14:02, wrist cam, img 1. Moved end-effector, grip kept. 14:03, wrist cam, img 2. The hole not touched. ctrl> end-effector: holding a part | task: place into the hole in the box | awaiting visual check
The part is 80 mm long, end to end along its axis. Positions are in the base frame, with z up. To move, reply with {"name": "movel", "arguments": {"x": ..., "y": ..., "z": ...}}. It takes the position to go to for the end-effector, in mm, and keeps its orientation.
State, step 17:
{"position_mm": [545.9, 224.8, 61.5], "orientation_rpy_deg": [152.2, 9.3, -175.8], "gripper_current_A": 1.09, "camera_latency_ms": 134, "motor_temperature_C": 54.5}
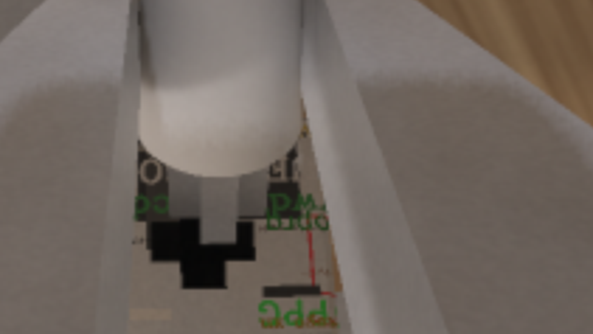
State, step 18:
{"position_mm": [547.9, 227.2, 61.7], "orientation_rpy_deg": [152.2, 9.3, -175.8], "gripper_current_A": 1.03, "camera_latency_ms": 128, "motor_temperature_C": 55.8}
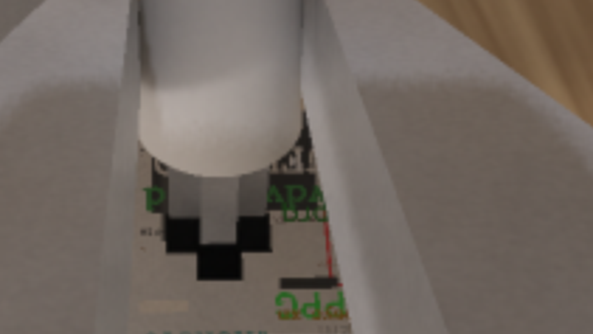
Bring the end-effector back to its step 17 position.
{"name": "movel", "arguments": {"x": 545.9, "y": 224.8, "z": 61.5}}
